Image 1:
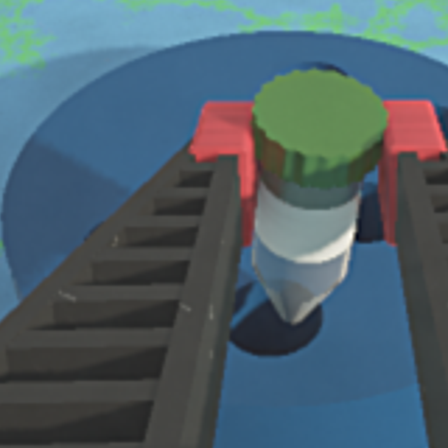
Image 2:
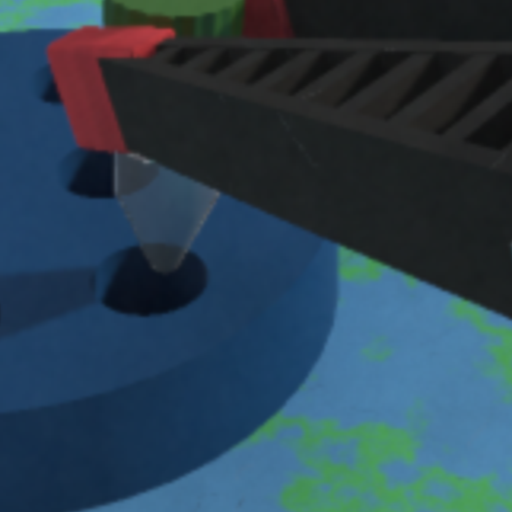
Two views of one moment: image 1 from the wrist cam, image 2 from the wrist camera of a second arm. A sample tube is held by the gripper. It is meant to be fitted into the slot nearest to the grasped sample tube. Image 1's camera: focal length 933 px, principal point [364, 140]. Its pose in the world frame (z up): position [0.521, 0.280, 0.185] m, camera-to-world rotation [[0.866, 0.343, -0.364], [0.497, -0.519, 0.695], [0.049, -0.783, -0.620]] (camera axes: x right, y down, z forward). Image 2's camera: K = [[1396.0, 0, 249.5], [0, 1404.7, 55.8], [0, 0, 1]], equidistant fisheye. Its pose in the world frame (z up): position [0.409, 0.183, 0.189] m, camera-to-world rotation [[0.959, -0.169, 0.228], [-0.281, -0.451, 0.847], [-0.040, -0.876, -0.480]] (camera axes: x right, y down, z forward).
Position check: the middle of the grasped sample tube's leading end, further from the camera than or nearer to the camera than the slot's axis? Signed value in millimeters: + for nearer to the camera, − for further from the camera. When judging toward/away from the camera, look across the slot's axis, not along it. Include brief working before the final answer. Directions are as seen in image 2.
Image 2: lower end at [164, 265], slot at [149, 278]
Image 1: lower end at [291, 313], slot at [272, 316]
Let g be the gap along the axis, d the offset away from image 2's camera, and s the offset to the right in image 2
s ≈ 3.0 mm
In image 2 it looks 2.2 mm out along the axis: 0.79 g + 0.61 d = 2.2
In image 1 it looks 4.3 mm across the axis (right is positive): 0.71 d + 0.71 s = 4.3
Solving: g = 0.4 mm, d = 3.1 mm
Final answer: -3.1
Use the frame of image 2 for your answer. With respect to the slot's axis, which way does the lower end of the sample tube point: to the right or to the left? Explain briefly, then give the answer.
Lower end at [164, 265]
50 mm back along its center line: [172, 28]
If it were straight, that would be at [143, 32]
The difference has a component of 29.7 px to the right
At about 5.78 px/mm, that's 29.7 / 5.78 = 5.1 mm
Its upper end leans asin(5.1 / 50) = 6° that way, so its lower end points to the left
Final answer: Left
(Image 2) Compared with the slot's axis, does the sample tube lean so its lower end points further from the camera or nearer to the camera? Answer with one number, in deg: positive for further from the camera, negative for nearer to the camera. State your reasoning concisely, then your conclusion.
Lower end at [164, 265]
50 mm back along its center line: [172, 28]
If it were straight, that would be at [143, 32]
The difference has a component of 2.9 px further from the camera
At about 2.68 px/mm, that's 2.9 / 2.68 = 1.1 mm
Its upper end leans asin(1.1 / 50) = 1° that way, so its lower end points nearer to the camera
Final answer: -1
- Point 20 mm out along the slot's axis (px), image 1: [270, 251]
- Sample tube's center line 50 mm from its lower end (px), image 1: [316, 144]
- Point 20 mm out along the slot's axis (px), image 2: [140, 190]
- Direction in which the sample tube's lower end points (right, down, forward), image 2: [-0.06, 0.89, 0.45]
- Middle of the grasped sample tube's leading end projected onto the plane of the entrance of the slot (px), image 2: [164, 267]
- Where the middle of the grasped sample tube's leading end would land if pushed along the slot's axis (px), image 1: [291, 315]
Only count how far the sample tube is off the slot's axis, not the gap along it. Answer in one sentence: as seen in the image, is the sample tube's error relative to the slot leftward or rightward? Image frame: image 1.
Its error is rightward.
